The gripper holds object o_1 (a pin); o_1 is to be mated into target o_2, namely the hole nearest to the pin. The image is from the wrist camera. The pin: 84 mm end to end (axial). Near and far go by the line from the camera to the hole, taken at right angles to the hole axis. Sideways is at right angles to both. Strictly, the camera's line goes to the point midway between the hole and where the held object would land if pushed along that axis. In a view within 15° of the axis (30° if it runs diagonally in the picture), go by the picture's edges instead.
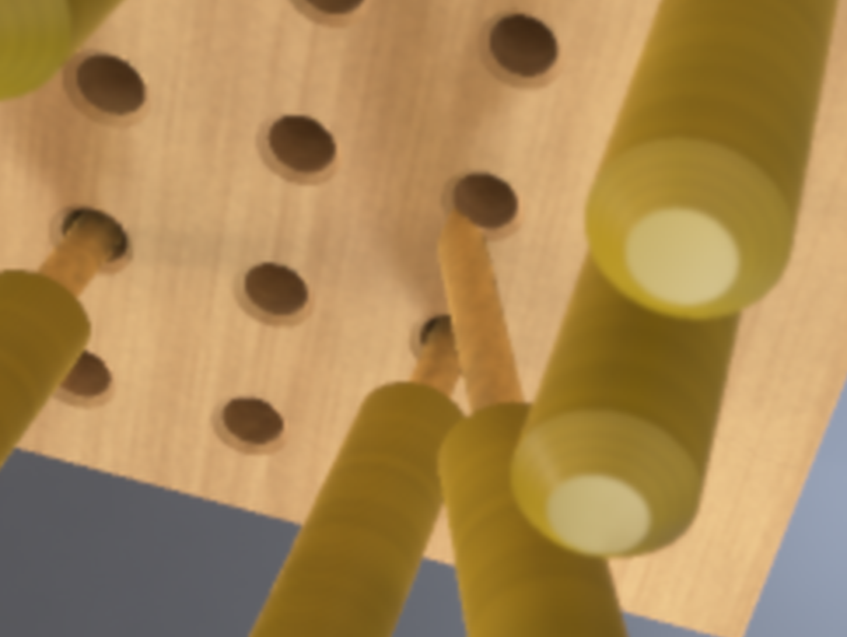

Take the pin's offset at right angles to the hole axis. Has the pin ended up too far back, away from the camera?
No
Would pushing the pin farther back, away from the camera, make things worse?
No
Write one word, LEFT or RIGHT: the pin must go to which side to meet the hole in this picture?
RIGHT
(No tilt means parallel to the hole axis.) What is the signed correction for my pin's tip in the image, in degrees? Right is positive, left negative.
17.2°
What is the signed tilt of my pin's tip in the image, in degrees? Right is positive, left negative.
-17.2°
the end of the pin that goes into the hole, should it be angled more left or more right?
right
